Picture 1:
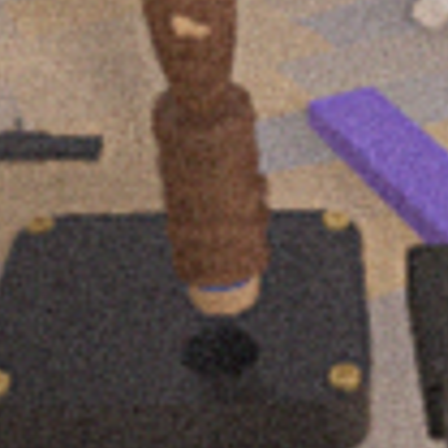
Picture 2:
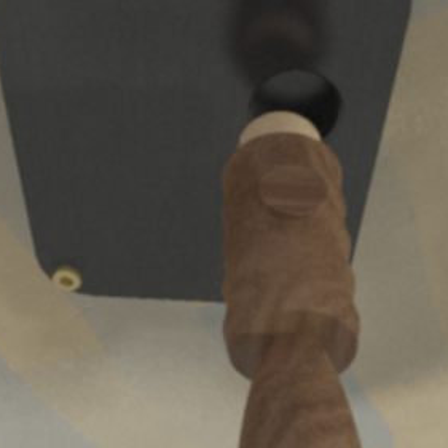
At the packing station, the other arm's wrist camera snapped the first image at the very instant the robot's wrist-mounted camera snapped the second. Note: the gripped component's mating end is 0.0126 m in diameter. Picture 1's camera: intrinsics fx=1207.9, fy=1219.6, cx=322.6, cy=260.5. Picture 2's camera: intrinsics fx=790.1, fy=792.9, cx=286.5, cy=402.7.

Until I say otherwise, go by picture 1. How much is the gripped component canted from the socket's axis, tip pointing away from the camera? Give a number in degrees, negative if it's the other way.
1
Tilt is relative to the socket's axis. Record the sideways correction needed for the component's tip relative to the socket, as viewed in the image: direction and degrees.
Left, 2°
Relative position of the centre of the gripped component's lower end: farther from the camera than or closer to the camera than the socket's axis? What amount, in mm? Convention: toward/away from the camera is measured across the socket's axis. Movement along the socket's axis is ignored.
farther, 2.9 mm
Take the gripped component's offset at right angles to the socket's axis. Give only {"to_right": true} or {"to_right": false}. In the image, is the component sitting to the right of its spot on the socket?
{"to_right": true}
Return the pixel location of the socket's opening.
(219, 348)
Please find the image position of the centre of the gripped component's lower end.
(225, 293)
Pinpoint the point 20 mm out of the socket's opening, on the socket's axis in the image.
(213, 261)
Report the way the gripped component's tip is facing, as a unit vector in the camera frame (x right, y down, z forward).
[0.05, 0.80, 0.60]
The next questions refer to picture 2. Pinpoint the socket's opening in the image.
(295, 114)
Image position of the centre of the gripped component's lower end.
(279, 145)
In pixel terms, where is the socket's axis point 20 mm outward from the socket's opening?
(300, 194)
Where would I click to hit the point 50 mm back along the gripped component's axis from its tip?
(297, 421)
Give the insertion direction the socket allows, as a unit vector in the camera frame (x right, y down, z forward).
[-0.03, -0.81, 0.59]
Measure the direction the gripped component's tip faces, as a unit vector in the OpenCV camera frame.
[-0.05, -0.83, 0.55]
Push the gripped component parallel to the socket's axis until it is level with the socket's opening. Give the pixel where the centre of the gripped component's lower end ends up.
(278, 104)
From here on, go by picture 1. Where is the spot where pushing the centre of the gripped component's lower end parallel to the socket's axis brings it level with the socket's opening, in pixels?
(228, 338)
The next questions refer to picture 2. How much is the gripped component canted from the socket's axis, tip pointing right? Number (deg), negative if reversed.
-1
